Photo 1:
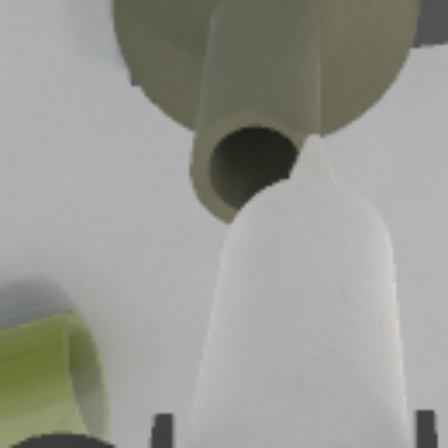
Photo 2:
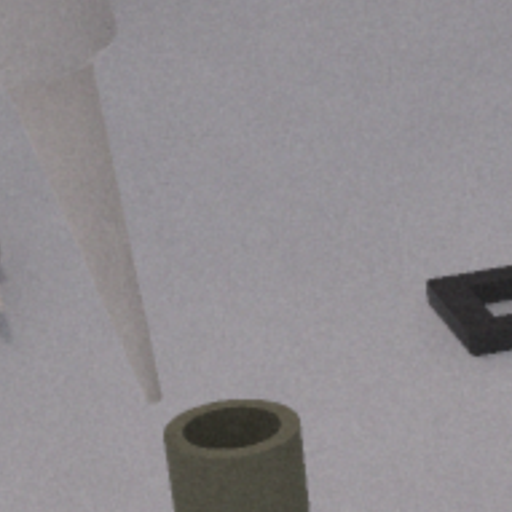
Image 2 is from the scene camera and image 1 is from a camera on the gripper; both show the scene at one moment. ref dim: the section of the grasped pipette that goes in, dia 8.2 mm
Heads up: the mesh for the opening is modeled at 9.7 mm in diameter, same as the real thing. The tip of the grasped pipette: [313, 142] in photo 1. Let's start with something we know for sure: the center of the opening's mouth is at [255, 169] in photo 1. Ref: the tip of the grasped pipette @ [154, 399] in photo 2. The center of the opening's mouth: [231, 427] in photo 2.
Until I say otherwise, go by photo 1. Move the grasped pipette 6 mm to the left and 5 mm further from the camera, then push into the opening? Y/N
No. Swing the grasped pipette's back end 10.8 degrees further from the camera, pivoting on its tip. Then make that move, and slide it straight in.
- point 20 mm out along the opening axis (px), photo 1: [248, 268]
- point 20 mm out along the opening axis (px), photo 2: [207, 232]
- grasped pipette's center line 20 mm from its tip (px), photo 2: [95, 217]
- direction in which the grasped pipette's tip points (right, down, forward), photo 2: [0.17, 0.76, 0.62]
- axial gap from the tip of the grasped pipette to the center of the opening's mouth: 3 mm
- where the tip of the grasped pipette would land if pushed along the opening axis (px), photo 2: [158, 426]
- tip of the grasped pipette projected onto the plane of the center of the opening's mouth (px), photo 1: [313, 129]
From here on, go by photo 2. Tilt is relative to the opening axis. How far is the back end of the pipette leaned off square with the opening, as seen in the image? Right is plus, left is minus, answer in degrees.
-8.3°
